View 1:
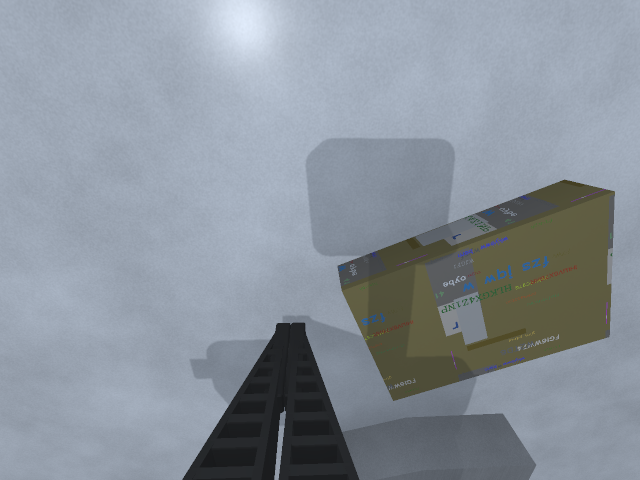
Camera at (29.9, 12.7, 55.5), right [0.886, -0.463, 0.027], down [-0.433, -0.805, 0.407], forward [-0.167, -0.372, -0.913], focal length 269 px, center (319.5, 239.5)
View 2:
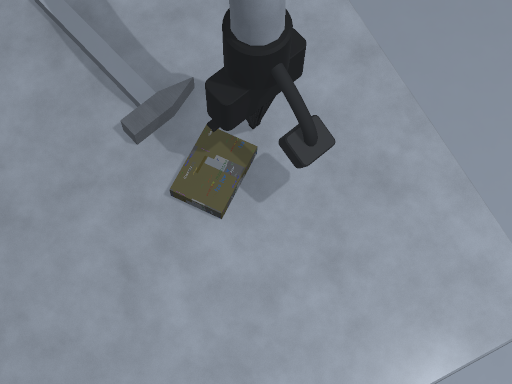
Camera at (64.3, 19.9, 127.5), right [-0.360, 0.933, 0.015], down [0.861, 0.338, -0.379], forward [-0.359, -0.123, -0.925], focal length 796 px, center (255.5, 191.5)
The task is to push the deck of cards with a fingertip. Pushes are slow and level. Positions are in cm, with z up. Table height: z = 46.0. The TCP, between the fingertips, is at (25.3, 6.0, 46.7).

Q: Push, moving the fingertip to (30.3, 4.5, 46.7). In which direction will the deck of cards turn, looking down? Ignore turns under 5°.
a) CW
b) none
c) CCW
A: b
